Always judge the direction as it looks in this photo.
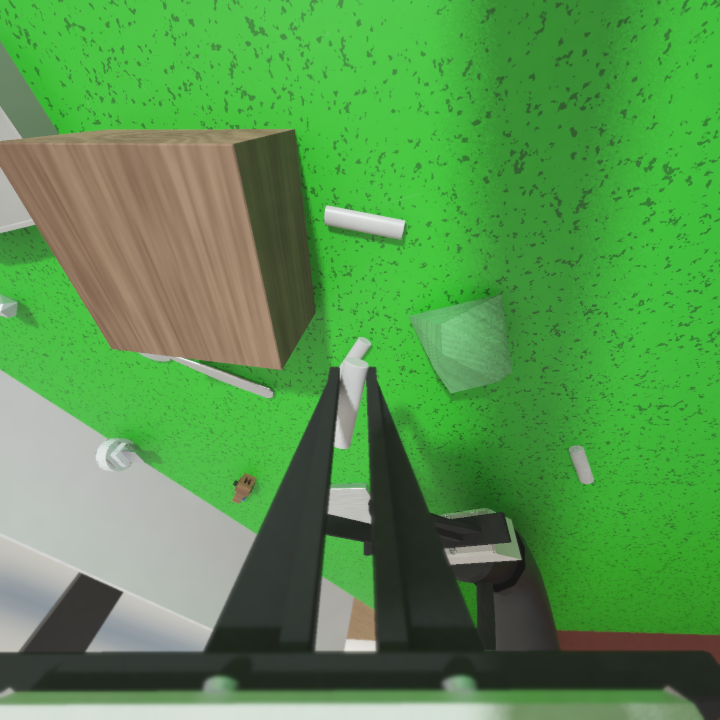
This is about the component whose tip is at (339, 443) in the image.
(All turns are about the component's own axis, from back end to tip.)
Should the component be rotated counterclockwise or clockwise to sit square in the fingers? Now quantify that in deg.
16.3° counterclockwise

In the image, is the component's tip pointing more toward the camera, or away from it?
away
